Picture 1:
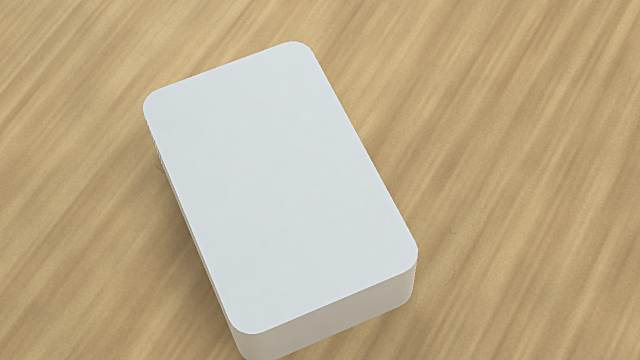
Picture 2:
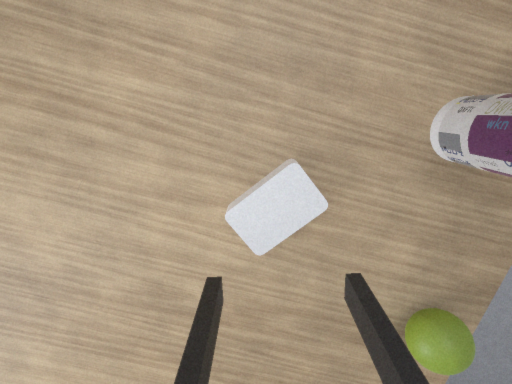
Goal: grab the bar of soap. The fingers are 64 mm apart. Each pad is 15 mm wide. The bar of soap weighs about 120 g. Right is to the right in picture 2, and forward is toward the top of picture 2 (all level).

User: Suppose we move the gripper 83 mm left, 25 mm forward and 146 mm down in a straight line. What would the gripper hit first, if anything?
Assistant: Nothing
